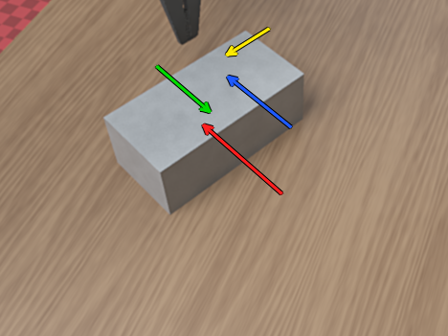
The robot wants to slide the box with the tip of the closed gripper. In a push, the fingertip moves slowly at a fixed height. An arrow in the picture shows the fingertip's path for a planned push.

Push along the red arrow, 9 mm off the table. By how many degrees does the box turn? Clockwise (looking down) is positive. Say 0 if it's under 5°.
0
